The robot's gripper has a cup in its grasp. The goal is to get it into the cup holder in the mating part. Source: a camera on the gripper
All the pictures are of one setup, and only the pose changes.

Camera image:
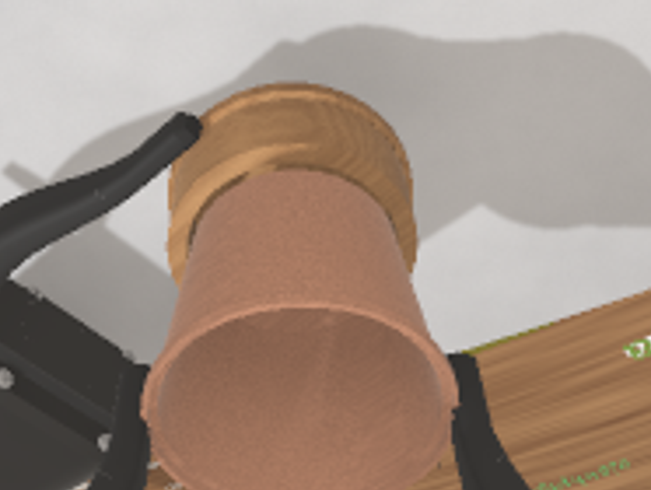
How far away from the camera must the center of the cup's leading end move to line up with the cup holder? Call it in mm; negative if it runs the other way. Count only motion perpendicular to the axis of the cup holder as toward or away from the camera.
5.9
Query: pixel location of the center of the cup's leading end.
(294, 256)
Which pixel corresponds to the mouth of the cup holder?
(292, 252)

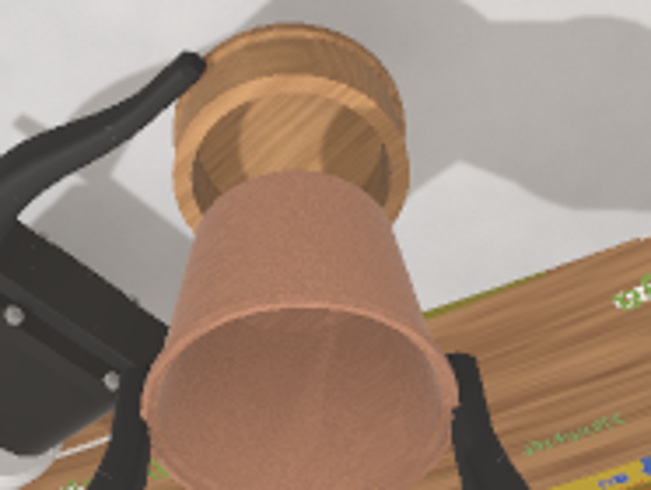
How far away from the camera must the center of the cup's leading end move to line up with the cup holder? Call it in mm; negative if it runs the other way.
0.0
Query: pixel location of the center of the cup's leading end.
(294, 256)
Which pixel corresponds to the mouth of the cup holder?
(291, 181)
